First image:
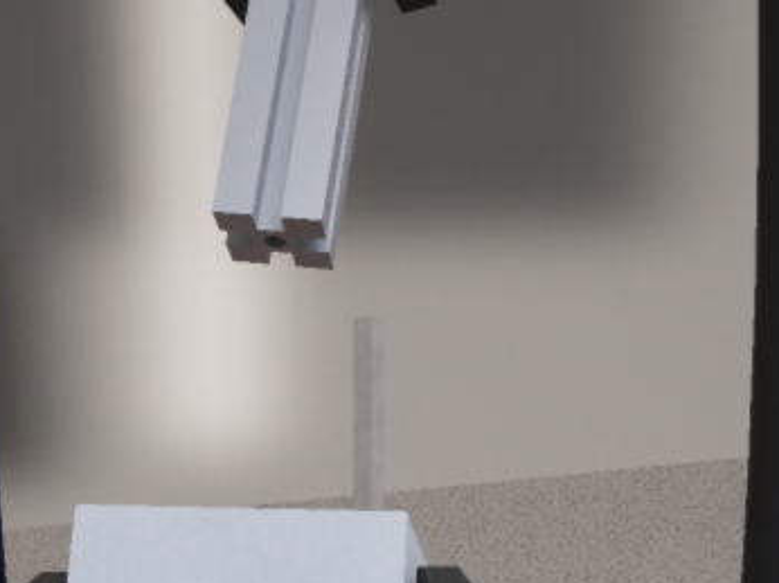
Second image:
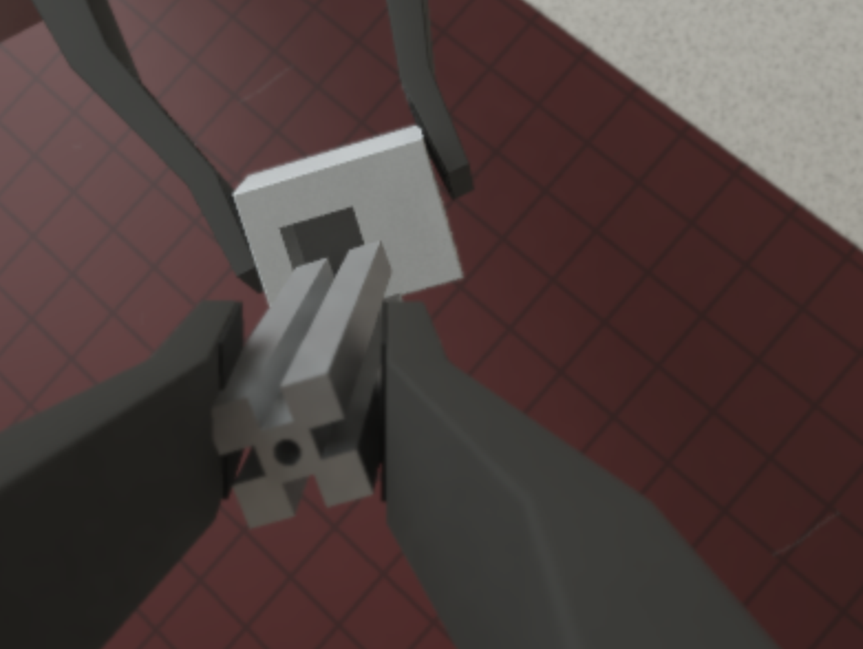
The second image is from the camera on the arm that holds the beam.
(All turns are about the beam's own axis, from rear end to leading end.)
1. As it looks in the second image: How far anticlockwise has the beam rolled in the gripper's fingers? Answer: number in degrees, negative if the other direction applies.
20
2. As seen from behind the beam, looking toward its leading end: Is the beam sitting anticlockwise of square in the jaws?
Yes
